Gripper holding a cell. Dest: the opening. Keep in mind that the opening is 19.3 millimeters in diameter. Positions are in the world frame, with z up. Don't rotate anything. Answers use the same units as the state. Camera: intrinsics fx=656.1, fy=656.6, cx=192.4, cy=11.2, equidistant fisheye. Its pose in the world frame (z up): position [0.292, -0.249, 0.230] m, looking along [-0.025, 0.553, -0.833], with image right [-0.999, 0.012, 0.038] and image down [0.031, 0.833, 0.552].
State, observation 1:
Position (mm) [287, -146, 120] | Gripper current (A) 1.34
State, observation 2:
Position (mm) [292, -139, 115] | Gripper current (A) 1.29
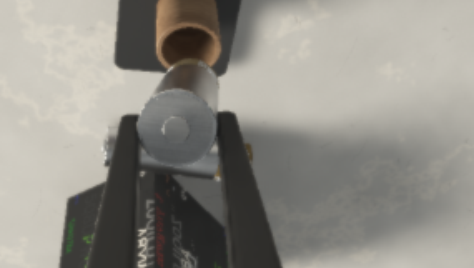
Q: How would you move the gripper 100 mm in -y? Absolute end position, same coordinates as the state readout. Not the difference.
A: [292, -239, 115]
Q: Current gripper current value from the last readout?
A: 1.29 A
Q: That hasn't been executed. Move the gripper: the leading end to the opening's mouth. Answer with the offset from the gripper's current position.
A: [0, 0, -20]
